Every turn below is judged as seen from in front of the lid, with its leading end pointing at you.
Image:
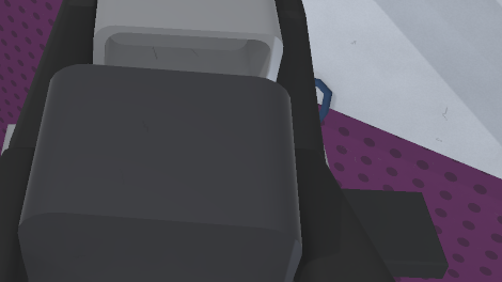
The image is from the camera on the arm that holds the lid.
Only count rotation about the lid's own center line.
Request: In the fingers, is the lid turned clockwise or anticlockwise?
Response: Anticlockwise
